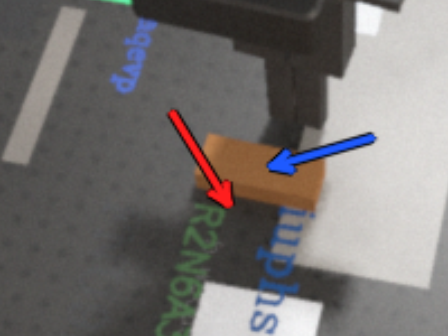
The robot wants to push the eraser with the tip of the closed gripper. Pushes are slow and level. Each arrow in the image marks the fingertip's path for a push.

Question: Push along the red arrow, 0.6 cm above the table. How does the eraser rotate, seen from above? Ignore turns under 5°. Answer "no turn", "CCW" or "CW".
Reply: CCW
